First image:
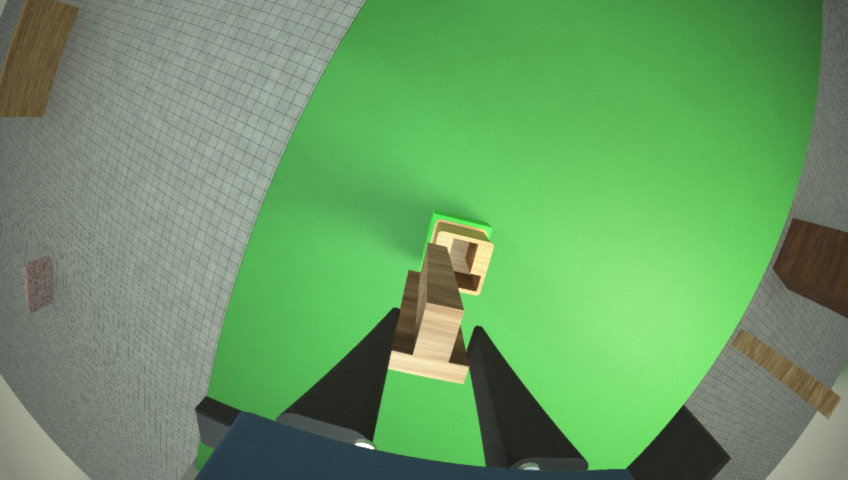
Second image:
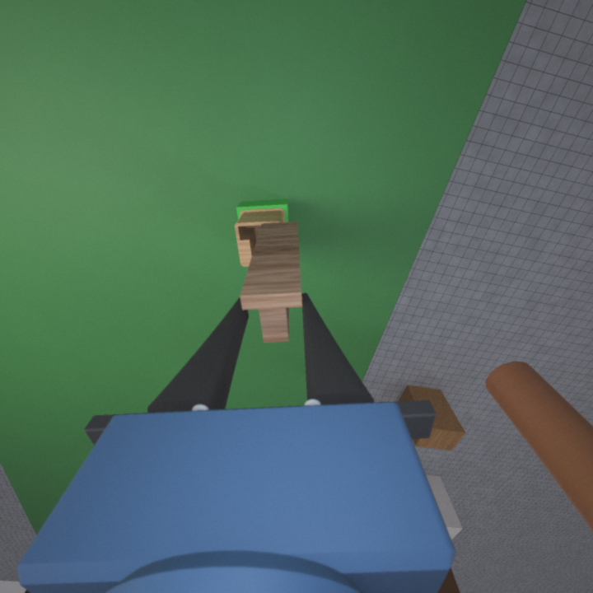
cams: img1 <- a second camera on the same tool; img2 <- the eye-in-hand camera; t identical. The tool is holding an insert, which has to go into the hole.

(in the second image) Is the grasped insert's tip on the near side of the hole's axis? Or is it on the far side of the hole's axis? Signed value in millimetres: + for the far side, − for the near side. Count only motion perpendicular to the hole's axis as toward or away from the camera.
-10.1
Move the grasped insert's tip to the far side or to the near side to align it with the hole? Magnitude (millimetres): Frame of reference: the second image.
far side, 10.1 mm
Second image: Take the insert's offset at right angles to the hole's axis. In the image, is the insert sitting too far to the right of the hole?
Yes
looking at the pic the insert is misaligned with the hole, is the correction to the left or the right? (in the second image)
to the left
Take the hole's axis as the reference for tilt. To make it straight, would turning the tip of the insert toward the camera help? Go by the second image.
No
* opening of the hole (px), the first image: (459, 264)
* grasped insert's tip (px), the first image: (432, 265)
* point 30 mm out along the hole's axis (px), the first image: (463, 277)
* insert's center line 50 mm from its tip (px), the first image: (433, 286)
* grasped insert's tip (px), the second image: (280, 239)
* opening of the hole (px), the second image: (260, 244)
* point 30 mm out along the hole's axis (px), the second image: (256, 256)
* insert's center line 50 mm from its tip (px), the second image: (278, 263)
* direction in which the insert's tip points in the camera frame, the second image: [-0.01, -0.52, 0.85]
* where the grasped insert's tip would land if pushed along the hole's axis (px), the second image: (281, 238)
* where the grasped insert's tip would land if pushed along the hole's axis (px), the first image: (432, 264)
